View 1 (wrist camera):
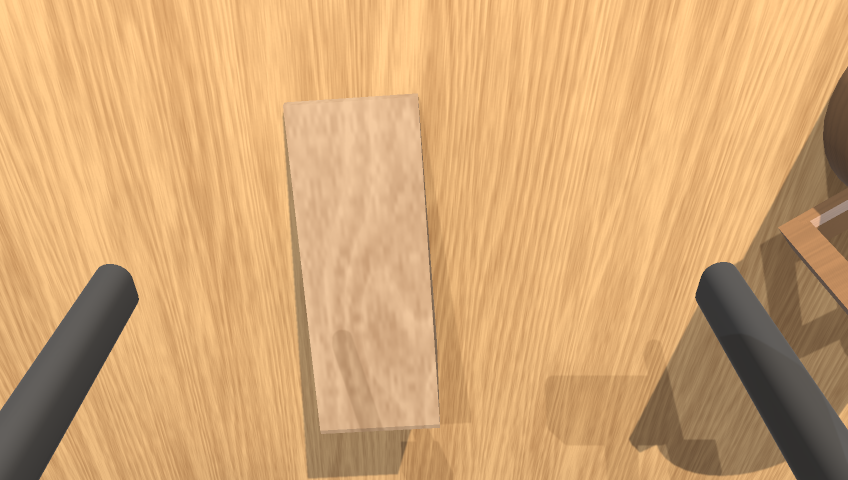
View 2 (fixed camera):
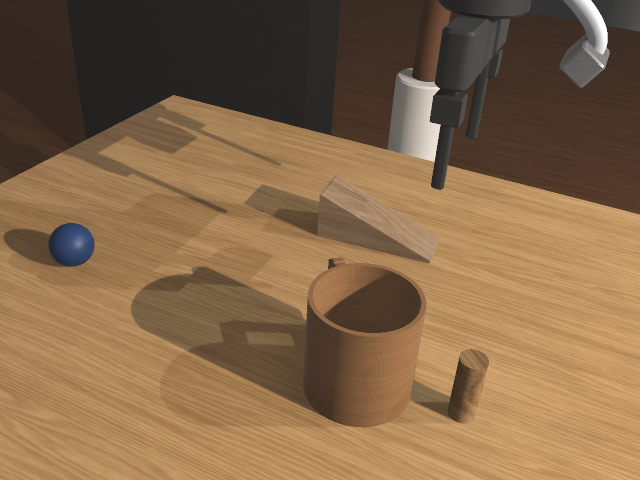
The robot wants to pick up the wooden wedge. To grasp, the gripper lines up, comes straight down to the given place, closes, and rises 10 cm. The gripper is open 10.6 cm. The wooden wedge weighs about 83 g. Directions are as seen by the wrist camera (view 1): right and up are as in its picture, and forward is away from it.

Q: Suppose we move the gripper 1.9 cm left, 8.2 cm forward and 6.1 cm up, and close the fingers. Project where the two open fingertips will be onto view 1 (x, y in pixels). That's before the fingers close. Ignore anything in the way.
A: (193, 74) and (525, 74)

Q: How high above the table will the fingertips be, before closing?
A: 1.1 cm

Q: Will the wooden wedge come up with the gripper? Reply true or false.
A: false

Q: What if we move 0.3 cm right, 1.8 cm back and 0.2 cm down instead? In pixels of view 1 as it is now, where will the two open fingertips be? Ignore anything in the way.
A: (104, 299) and (761, 297)

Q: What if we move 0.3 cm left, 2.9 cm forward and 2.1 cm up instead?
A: (179, 184) and (629, 183)

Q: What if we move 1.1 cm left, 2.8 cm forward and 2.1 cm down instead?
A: (147, 364) and (599, 362)

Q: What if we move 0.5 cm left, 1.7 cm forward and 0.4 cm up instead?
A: (149, 259) and (639, 258)

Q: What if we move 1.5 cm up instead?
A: (138, 204) and (695, 202)

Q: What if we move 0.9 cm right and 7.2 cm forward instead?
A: (276, 266) and (624, 265)
